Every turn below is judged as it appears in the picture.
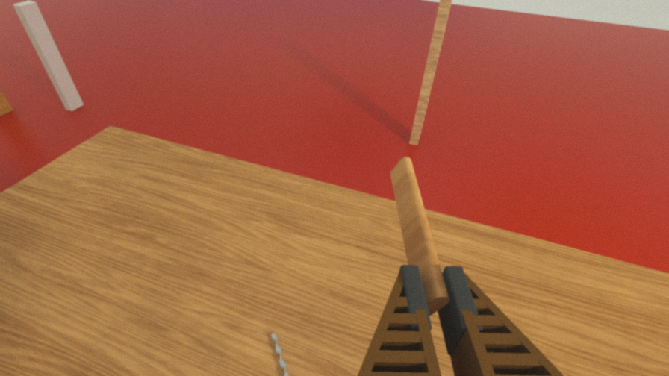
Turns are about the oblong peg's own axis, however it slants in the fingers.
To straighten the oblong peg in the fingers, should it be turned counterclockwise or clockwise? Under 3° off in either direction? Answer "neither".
Counterclockwise
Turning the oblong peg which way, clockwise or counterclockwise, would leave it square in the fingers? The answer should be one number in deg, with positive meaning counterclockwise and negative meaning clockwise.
24
